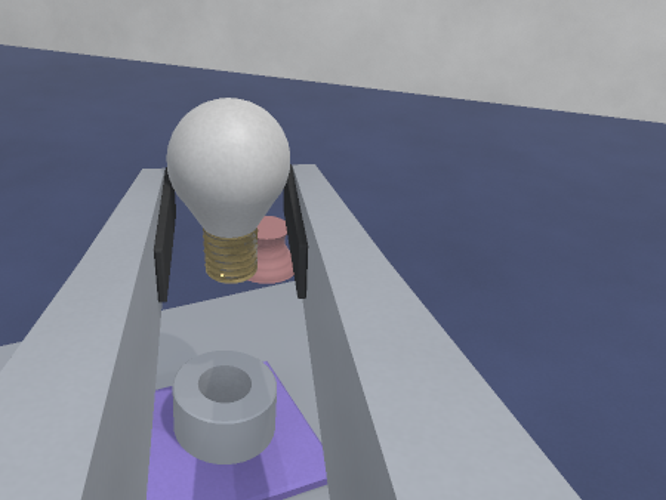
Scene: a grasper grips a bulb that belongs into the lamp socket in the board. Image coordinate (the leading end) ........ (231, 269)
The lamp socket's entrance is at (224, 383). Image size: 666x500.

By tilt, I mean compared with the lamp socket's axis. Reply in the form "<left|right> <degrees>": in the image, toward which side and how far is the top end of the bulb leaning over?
left 2
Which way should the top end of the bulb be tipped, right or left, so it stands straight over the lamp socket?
It should be tipped right.
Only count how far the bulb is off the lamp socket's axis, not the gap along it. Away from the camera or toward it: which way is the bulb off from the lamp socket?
away
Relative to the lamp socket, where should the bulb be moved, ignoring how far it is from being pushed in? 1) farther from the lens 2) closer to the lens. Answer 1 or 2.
2
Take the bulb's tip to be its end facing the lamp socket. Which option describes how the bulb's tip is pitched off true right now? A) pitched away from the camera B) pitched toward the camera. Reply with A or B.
A
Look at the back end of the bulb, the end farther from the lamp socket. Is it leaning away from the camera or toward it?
Toward it
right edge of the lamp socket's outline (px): (251, 383)
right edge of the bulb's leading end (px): (257, 268)
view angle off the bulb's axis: 55°
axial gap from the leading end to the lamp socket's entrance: 31.0 mm
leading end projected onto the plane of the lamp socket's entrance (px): (230, 377)
